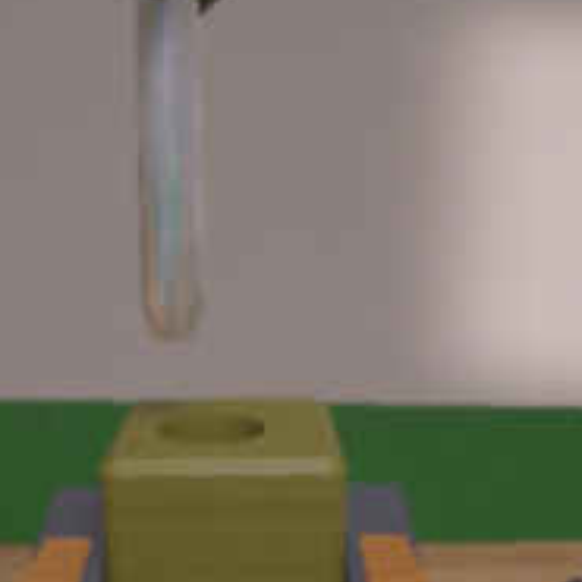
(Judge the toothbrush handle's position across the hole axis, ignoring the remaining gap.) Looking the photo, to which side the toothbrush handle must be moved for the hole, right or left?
Right
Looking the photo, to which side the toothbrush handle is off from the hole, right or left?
Left
